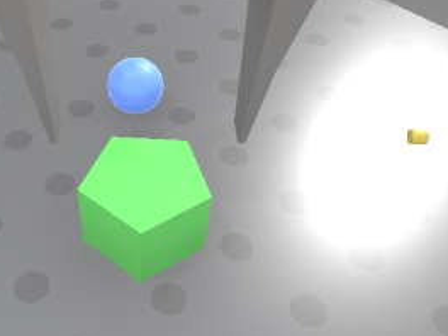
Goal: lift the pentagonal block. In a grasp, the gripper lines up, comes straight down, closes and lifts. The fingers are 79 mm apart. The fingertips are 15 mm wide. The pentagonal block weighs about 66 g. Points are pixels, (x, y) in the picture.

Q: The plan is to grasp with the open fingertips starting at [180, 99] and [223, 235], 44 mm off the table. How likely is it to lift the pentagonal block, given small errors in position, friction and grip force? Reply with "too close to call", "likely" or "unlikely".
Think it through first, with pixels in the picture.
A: Way in: clear.
Between the pads: nothing. They close 8 mm short of it.
Answer: unlikely
